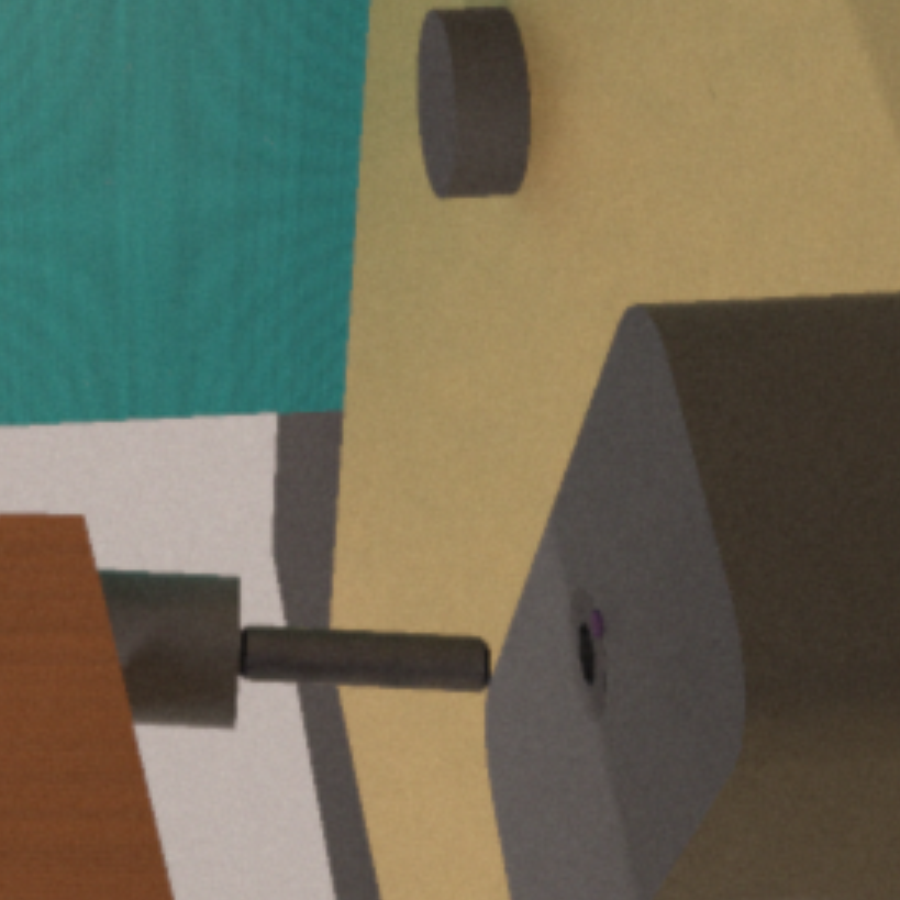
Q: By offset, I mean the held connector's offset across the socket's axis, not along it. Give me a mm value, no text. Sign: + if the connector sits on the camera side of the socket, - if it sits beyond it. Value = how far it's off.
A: 3.6

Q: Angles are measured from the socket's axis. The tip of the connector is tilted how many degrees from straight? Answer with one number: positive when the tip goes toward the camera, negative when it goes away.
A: +4°

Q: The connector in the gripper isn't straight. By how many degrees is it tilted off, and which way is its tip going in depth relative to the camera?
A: 4°, tip toward the camera

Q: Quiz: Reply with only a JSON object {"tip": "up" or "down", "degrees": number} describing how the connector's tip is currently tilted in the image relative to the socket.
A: {"tip": "down", "degrees": 6}

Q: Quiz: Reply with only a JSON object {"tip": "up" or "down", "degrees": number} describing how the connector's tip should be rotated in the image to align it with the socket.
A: {"tip": "up", "degrees": 6}

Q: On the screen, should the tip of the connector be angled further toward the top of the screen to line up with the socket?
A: Yes
